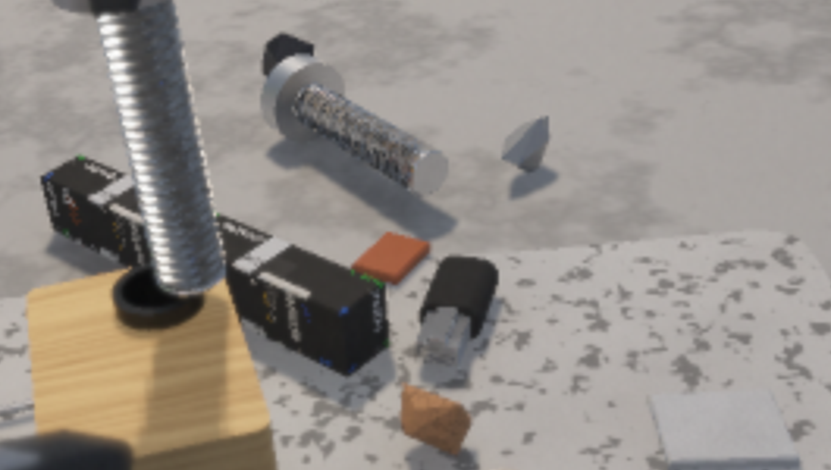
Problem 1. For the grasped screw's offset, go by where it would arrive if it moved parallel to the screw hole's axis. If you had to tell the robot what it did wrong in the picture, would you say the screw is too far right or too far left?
I'd say it's too far right.
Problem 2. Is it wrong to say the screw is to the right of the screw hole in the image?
No
